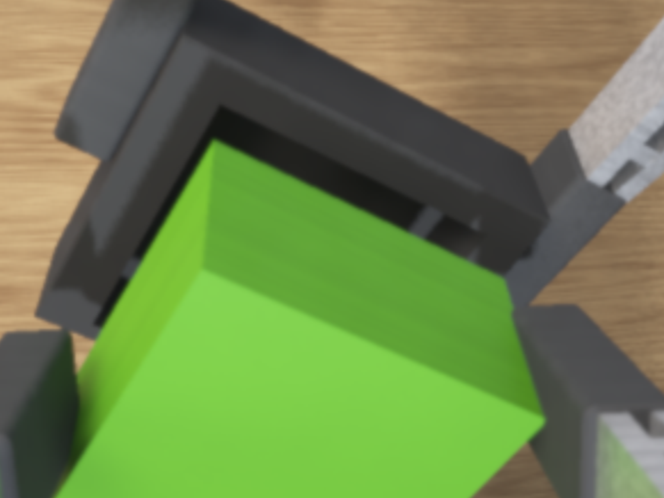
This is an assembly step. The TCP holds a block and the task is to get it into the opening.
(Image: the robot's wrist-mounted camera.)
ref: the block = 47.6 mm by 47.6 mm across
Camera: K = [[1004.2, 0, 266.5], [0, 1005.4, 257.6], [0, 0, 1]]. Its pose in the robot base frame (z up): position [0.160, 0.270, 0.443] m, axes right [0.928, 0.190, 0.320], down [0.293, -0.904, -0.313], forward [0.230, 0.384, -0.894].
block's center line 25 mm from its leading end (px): x=284, y=449
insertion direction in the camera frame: [0.01, -0.58, 0.81]
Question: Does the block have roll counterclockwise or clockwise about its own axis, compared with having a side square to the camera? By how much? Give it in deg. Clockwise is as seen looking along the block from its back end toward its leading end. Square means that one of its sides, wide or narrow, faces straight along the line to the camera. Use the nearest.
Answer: clockwise, 30°
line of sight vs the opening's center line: 37°
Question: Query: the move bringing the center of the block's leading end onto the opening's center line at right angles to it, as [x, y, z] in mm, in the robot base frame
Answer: [1.5, -1.9, -2.9]
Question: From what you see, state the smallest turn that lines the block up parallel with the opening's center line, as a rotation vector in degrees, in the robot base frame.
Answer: [0, 0, 0]
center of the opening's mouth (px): x=282, y=281
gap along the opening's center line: 16.7 mm
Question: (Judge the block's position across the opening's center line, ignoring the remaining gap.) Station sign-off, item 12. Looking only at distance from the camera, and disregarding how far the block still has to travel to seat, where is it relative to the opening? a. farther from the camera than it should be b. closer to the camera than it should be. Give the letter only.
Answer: b
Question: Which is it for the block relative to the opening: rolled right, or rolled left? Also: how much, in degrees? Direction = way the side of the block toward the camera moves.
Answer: 0°
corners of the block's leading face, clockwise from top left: x=214, y=140, x=504, y=278, x=336, y=473, x=77, y=373
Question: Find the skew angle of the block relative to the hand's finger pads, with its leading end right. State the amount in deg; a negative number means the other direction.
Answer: 1
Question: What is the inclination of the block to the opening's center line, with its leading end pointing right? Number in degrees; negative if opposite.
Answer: 0
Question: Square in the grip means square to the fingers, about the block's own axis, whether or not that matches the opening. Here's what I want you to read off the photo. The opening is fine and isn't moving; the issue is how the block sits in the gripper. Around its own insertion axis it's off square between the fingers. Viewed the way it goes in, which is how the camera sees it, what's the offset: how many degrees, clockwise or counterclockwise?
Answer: 32 degrees clockwise
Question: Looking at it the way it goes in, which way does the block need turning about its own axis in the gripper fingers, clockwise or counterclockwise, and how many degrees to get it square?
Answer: 32° counterclockwise
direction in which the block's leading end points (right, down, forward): [0.00, -0.59, 0.81]
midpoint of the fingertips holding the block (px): x=292, y=371
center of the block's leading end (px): x=282, y=327
